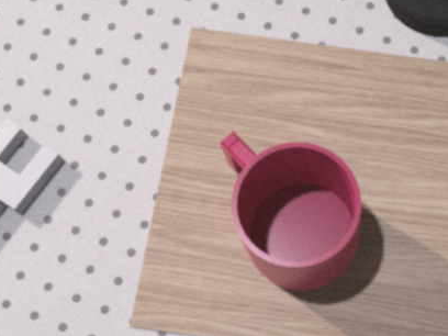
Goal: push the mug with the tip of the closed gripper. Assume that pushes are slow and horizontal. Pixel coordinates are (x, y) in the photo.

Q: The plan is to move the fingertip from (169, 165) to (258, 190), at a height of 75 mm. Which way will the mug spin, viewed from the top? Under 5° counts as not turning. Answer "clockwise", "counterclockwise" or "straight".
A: straight

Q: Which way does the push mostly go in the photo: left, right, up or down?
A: right
